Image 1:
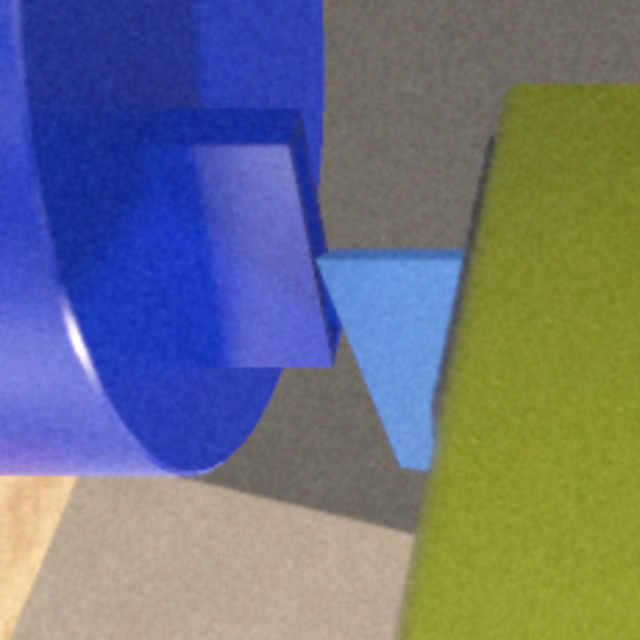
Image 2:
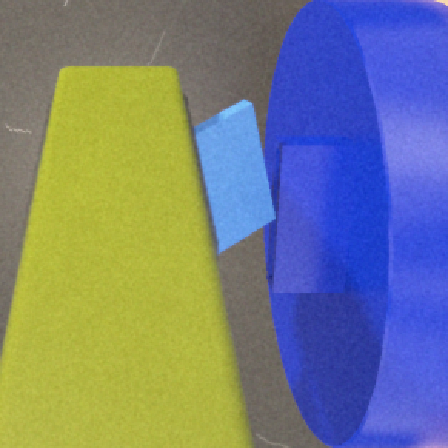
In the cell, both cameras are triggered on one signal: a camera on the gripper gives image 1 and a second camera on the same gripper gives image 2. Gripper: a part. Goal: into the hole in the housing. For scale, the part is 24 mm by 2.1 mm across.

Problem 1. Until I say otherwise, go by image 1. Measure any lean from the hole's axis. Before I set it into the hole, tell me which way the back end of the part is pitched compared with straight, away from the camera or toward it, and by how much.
Toward the camera by 32°
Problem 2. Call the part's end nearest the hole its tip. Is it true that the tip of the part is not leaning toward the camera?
Yes
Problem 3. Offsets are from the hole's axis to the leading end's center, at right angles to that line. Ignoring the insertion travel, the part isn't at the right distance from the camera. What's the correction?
Bring it closer to the camera.
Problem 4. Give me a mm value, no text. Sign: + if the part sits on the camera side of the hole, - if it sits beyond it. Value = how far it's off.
-5
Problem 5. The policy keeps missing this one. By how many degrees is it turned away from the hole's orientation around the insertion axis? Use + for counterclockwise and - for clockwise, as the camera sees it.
-12°
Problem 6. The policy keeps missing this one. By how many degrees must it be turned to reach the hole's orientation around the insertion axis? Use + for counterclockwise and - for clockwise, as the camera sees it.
12°
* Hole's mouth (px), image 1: [318, 244]
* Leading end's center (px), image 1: [365, 361]
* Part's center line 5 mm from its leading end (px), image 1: [403, 363]
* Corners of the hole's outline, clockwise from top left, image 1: [300, 130], [338, 327], [333, 347], [294, 149]
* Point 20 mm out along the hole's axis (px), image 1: [528, 244]
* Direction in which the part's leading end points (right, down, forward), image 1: [-0.85, 0.03, 0.53]
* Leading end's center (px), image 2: [261, 161]
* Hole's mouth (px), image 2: [274, 215]
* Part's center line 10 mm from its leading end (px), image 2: [213, 188]
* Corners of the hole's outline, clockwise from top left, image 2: [276, 146], [279, 151], [271, 281], [268, 274]
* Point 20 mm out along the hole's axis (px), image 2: [162, 215]
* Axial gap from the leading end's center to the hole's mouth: 4 mm
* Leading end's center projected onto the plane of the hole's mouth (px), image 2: [283, 161]
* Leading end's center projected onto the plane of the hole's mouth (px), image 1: [327, 361]
